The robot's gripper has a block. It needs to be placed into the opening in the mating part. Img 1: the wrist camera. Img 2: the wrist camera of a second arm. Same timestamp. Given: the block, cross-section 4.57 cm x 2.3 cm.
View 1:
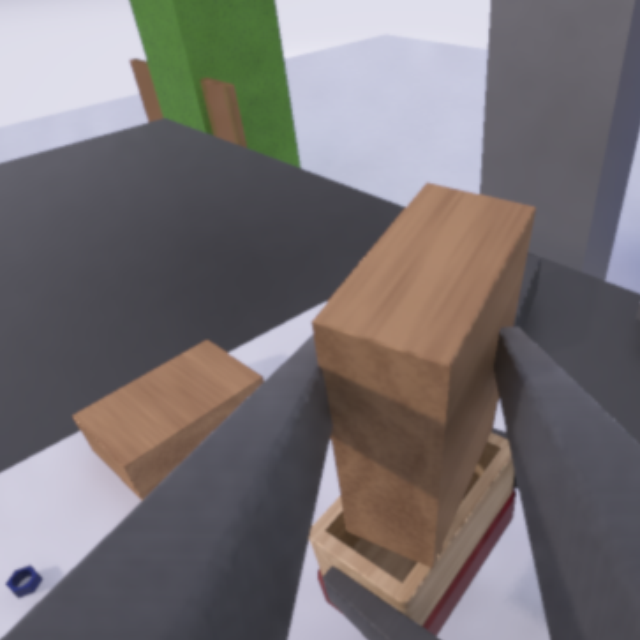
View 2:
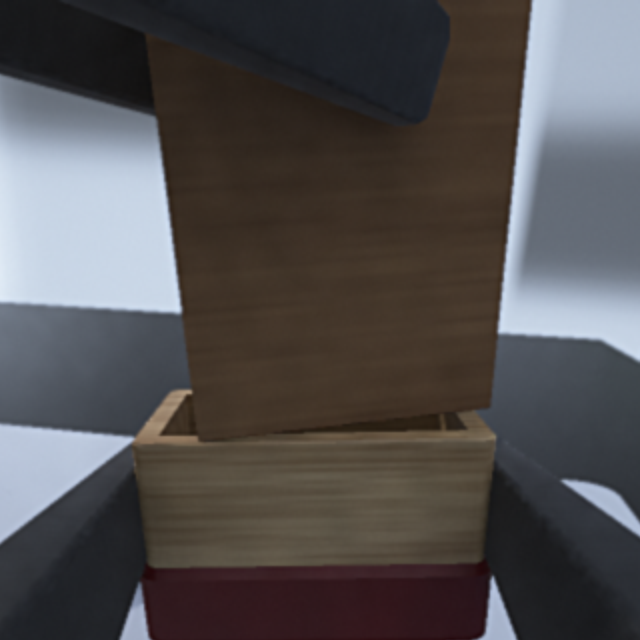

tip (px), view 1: [425, 474]
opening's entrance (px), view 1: [417, 487]
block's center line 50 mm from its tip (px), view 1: [432, 342]
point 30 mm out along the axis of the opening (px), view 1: [411, 412]
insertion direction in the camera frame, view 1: [0.07, 0.72, 0.69]
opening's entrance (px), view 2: [312, 410]
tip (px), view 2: [331, 399]
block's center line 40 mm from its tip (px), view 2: [326, 127]
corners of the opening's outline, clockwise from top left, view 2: [186, 394], [438, 389], [468, 430], [158, 436]
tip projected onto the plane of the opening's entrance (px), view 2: [331, 410]
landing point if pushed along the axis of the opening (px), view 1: [425, 479]
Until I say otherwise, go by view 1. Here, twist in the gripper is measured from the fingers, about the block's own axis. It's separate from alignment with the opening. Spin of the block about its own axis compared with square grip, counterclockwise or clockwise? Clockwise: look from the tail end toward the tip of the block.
clockwise
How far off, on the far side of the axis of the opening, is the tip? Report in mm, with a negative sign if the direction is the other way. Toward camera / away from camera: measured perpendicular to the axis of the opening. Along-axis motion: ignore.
2.4
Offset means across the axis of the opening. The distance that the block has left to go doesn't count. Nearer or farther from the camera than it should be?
farther
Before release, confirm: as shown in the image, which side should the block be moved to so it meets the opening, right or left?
Left
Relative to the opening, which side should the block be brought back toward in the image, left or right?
Left
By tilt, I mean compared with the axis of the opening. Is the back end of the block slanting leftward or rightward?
It slants rightward.
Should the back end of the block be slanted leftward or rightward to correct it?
It should be slanted leftward.
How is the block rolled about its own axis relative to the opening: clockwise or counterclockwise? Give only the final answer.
counterclockwise
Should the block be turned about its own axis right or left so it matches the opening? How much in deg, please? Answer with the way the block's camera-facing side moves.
left, 11.4°
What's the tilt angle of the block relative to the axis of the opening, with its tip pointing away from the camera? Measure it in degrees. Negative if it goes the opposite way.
4.0
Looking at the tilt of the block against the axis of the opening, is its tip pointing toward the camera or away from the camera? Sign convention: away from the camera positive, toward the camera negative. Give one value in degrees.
4.0
